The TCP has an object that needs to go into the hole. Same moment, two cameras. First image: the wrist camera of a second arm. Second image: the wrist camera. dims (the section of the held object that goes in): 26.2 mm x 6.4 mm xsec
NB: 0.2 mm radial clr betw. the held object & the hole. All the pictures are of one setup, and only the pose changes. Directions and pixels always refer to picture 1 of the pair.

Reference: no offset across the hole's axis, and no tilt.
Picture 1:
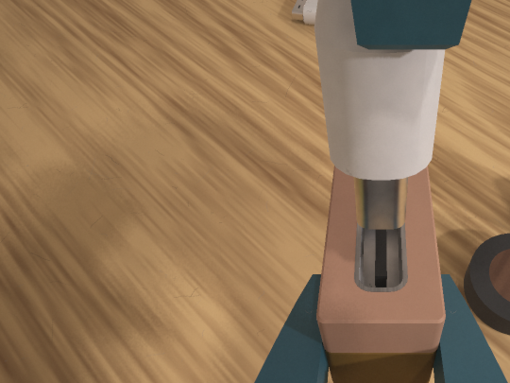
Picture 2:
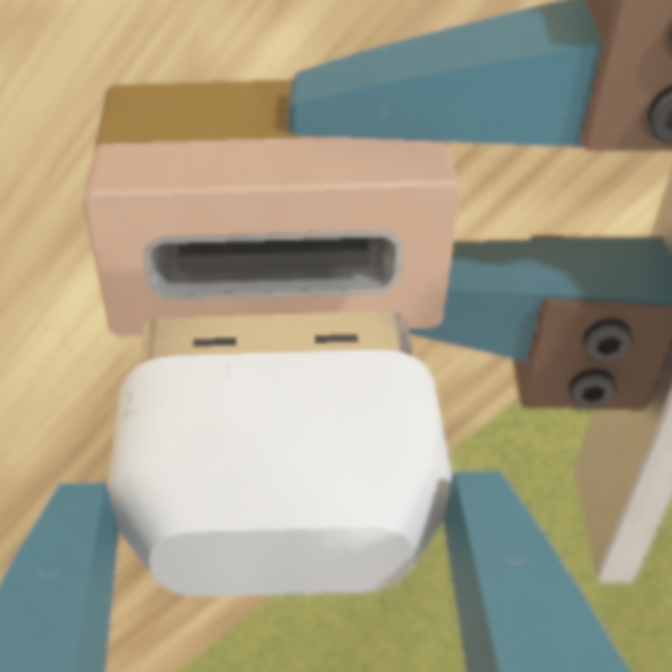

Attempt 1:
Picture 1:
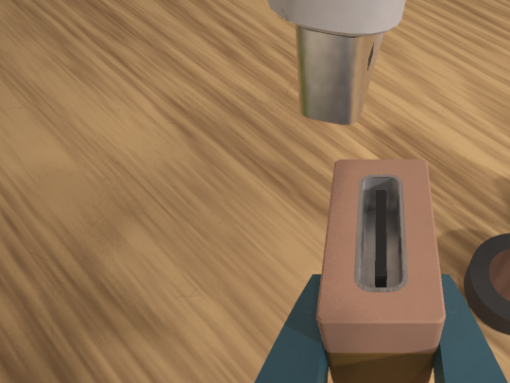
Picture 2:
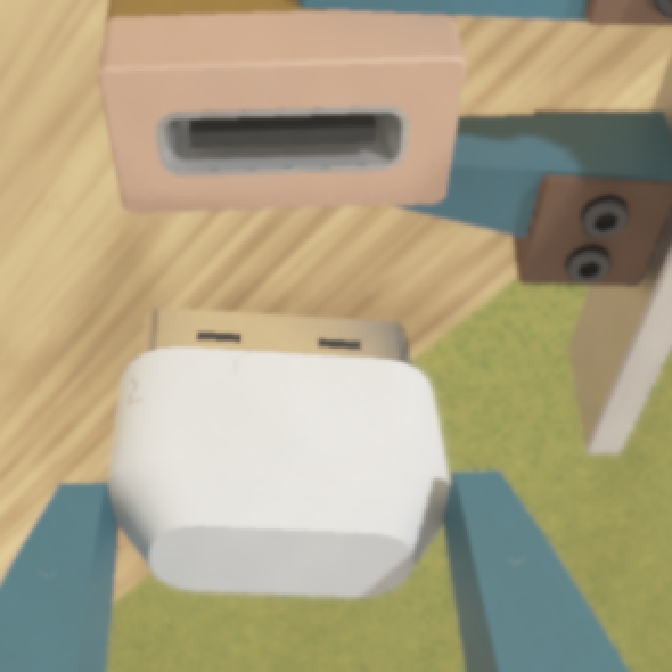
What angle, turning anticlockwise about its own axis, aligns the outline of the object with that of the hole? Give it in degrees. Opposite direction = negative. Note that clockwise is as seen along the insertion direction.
7
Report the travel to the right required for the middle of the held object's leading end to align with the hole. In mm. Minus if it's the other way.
4.0
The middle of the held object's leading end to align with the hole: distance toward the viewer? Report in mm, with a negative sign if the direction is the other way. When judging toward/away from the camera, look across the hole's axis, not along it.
1.7
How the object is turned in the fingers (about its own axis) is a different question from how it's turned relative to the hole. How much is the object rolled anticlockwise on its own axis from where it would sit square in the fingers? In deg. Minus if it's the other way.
-7
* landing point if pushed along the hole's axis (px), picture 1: (357, 219)

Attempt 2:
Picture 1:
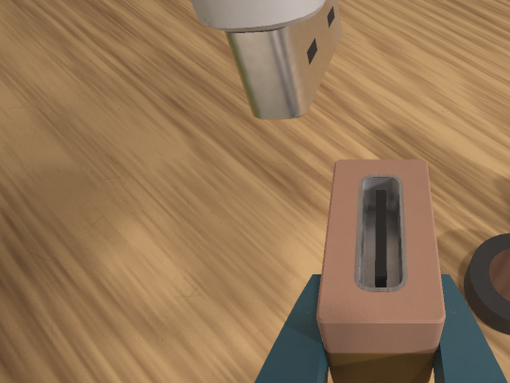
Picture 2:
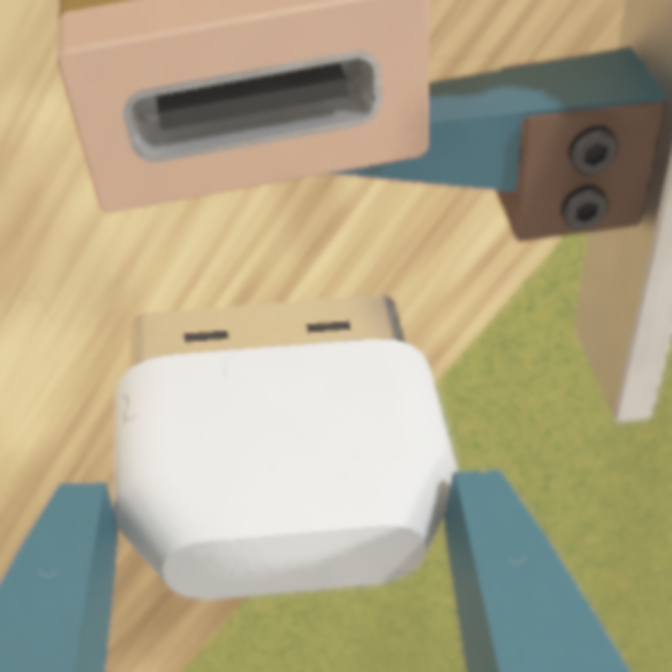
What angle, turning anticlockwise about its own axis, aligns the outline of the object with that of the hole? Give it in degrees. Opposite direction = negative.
5
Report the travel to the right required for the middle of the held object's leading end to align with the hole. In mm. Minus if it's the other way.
9.5
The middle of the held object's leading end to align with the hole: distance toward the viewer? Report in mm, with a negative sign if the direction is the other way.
4.4
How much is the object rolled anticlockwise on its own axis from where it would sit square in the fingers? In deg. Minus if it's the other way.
0
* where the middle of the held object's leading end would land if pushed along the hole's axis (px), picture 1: (325, 212)

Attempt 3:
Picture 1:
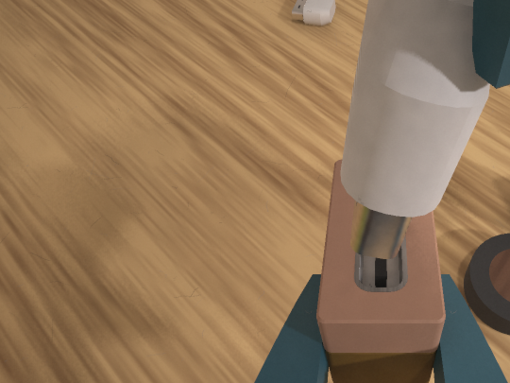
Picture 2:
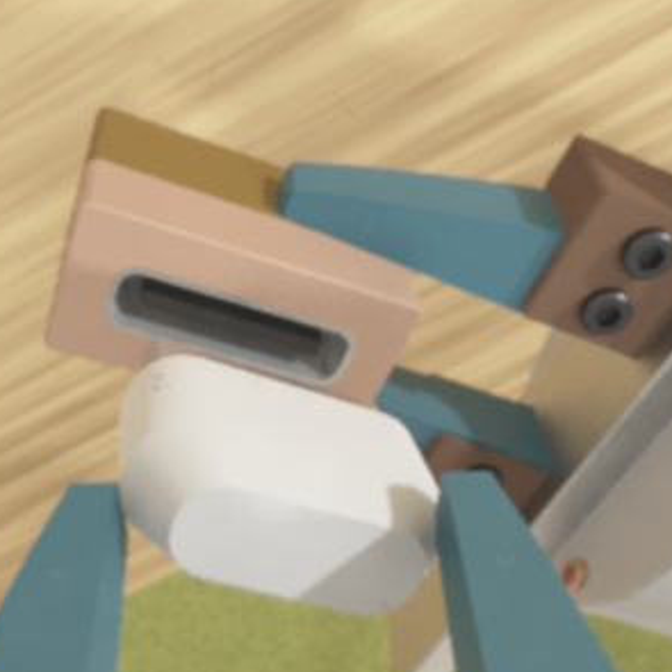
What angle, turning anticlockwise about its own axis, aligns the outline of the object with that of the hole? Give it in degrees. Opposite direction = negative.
2
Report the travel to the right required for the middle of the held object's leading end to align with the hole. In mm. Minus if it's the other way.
0.6
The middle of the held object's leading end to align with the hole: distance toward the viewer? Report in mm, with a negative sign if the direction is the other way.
-3.0
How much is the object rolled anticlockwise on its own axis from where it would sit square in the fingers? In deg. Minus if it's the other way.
-23
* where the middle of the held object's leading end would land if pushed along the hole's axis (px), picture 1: (377, 238)

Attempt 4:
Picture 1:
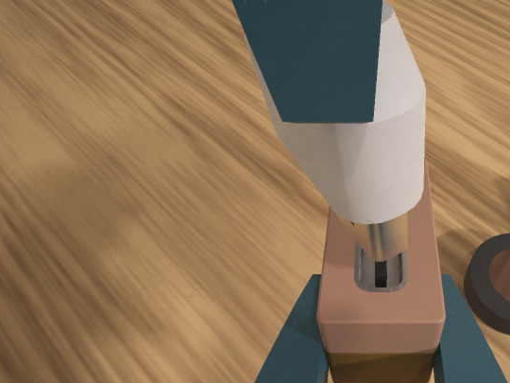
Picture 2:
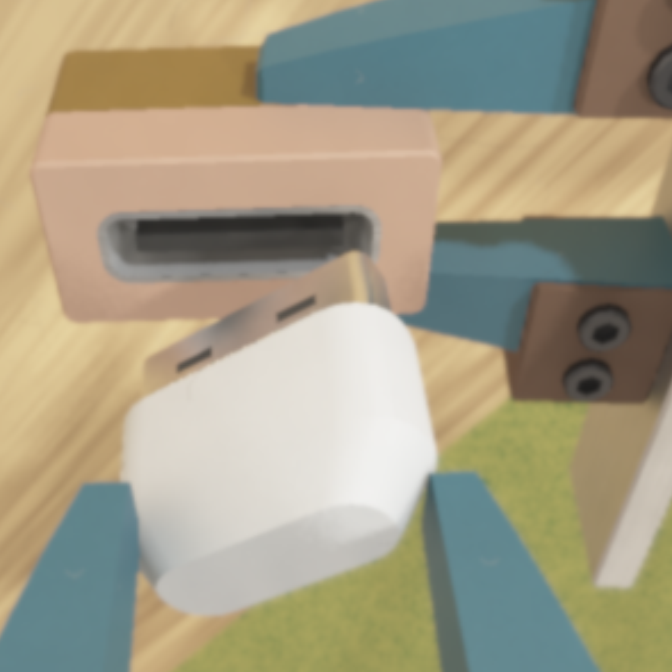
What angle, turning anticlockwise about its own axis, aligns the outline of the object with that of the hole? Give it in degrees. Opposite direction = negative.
-31
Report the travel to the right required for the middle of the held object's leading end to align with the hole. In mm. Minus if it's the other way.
4.8
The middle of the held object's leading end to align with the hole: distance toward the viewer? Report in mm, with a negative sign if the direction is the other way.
-1.6
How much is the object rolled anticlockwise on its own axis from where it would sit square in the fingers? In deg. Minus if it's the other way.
31
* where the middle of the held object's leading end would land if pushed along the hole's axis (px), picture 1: (353, 233)
